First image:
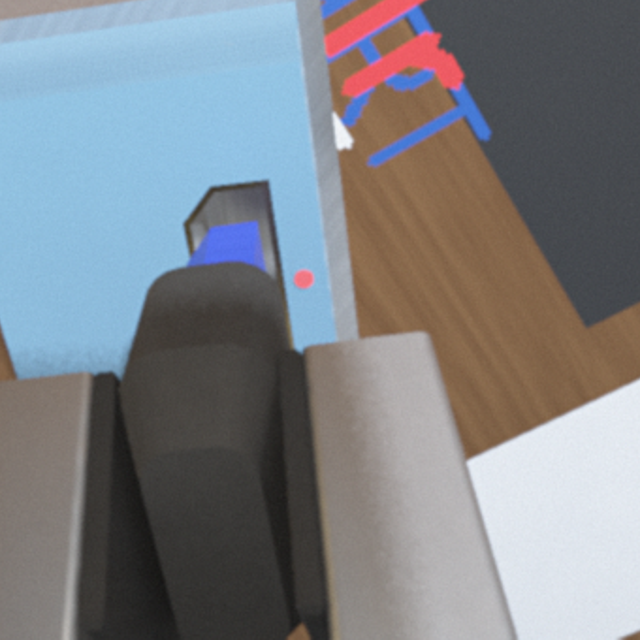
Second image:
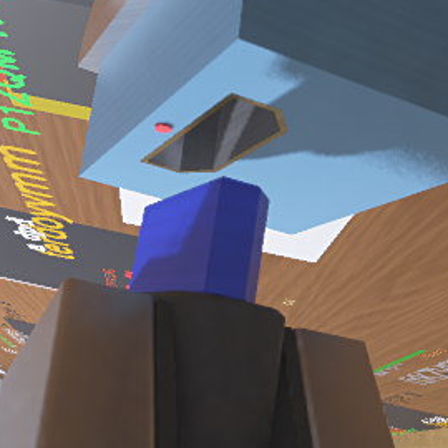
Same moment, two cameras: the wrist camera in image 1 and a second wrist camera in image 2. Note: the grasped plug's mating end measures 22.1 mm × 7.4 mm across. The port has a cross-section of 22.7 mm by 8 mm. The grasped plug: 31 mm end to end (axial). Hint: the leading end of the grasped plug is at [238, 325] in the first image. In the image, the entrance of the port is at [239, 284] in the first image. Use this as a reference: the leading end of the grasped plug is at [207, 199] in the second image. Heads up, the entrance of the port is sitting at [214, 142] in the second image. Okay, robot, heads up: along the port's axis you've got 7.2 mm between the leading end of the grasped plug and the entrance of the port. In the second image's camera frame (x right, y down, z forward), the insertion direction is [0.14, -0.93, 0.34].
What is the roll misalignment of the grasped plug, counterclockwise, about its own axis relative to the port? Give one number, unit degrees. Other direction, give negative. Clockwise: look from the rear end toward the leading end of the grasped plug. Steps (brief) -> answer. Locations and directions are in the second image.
Across its leading end, its midline runs from [178, 191] to [236, 207]
Matched to the port, that would run from [178, 191] to [235, 207]
So it's rolled about 2° counterclockwise
So: 2
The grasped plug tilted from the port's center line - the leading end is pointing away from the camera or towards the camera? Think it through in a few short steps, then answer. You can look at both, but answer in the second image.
Leading end at [207, 199]
20 mm back along its center line: [178, 378]
If it were straight, that would be at [186, 379]
The difference has a component of 1.6 px away from the camera
At about 0.81 px/mm, that's 1.6 / 0.81 = 2.0 mm
Its rear end leans asin(2.0 / 20) = 6° that way, so its leading end points towards the camera
So: towards
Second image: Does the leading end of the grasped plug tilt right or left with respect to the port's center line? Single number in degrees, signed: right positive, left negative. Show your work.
Leading end at [207, 199]
20 mm back along its center line: [178, 378]
If it were straight, that would be at [186, 379]
The difference has a component of 8.2 px left
At about 9.45 px/mm, that's 8.2 / 9.45 = 0.9 mm
Its rear end leans asin(0.9 / 20) = 3° that way, so its leading end points right
So: 3
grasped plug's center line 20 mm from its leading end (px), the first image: [226, 454]
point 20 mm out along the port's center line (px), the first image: [233, 413]
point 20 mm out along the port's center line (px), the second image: [195, 310]
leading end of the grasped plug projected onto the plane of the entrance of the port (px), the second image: [214, 142]
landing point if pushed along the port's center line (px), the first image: [240, 284]
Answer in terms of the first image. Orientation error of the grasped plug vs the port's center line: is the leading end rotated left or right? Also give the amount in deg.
1 deg right
